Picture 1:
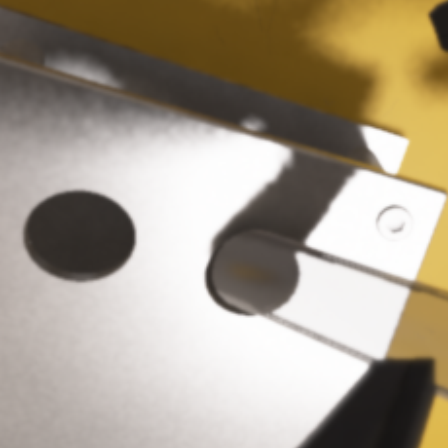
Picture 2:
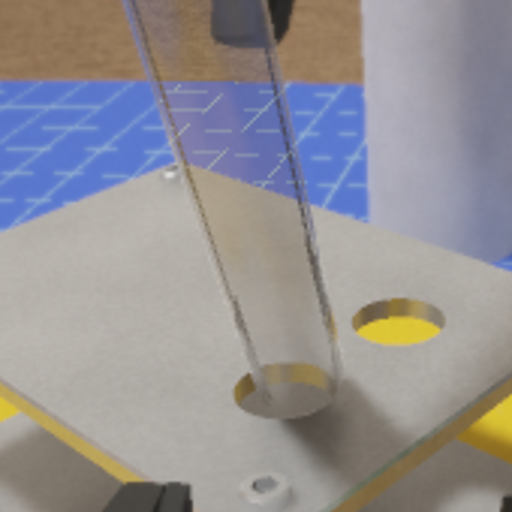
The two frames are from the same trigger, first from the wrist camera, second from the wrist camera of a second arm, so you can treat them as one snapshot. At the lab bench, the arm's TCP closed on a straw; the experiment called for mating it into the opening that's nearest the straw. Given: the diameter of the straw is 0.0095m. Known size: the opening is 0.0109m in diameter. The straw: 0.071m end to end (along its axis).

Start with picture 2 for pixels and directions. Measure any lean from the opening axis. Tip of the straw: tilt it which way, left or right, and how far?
7° to the left
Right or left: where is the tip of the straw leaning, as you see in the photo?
right
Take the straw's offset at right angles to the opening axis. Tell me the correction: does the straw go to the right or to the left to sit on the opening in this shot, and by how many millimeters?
To the left, 1.7 millimeters
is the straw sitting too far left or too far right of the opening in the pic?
too far right
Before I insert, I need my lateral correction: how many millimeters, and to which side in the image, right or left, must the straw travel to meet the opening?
1.7 mm, left
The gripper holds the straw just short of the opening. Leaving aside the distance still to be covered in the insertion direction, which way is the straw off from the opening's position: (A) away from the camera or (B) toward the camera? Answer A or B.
B
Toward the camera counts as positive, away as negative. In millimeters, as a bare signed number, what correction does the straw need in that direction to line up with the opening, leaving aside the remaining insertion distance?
-0.8
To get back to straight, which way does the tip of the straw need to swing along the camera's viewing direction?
Toward the camera
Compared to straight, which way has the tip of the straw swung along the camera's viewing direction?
Away from the camera
